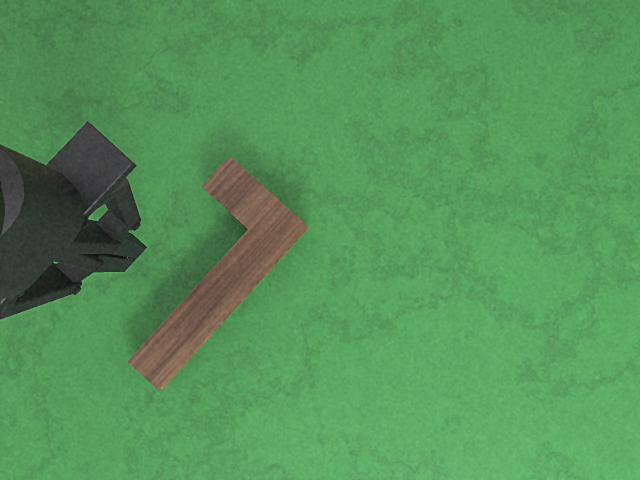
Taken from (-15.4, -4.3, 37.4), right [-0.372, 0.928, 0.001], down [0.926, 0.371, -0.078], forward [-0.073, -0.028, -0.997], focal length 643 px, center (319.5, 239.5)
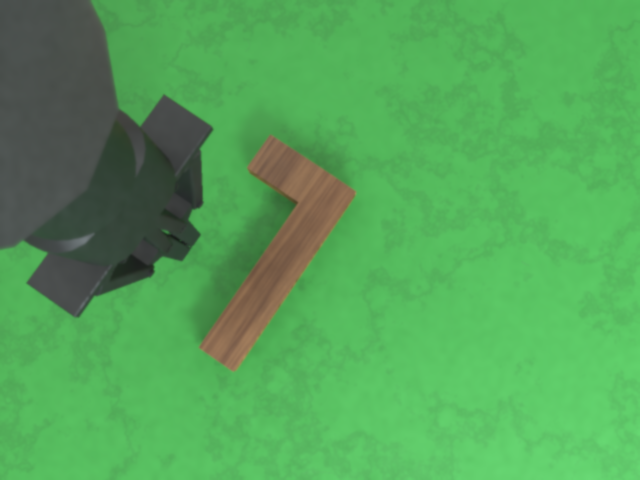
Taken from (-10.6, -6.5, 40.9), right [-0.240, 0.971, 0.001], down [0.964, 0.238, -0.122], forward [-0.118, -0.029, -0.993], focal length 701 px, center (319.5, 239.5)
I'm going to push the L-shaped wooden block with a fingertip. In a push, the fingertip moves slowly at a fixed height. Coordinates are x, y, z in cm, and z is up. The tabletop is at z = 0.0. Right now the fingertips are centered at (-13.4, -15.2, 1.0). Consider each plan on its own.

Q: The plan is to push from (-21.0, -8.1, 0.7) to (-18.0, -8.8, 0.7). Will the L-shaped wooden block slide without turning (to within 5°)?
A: Yes

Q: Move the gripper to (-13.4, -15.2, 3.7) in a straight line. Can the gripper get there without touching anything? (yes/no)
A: yes

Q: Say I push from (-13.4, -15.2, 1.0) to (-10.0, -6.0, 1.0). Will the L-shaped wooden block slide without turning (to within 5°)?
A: No.

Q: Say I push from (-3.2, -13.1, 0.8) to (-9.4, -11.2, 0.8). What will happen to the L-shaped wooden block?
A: It slides along with almost no turn.

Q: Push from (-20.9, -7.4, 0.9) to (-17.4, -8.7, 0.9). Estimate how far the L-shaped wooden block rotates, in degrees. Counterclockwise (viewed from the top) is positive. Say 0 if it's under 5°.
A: 0

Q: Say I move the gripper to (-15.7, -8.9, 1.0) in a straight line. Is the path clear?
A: No

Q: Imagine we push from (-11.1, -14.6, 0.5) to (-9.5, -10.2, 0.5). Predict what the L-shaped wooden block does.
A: It slides, and turns counterclockwise by about 20° (seen from above).

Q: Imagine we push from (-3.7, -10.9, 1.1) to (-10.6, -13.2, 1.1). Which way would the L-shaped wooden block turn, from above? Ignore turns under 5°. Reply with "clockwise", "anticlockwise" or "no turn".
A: clockwise

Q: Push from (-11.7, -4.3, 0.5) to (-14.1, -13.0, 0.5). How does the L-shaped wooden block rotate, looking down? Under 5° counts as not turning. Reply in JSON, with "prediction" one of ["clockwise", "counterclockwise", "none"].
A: {"prediction": "clockwise"}

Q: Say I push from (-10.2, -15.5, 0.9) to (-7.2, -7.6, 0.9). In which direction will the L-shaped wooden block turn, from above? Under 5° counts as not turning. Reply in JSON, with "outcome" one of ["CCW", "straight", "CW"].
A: {"outcome": "CCW"}

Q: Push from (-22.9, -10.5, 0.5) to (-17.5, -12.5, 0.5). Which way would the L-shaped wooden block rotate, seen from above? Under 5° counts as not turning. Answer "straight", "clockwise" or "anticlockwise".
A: anticlockwise

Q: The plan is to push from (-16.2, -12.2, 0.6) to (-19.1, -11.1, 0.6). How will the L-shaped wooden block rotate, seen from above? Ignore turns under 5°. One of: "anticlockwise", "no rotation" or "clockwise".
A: clockwise

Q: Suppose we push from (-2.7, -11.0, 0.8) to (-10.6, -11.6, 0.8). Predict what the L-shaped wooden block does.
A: It slides, and turns clockwise by about 5° (seen from above).

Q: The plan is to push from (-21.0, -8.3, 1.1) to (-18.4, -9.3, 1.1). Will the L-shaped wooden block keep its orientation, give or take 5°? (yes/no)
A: yes

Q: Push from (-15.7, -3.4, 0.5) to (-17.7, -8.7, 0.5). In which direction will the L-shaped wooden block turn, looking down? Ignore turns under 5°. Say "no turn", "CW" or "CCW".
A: CCW
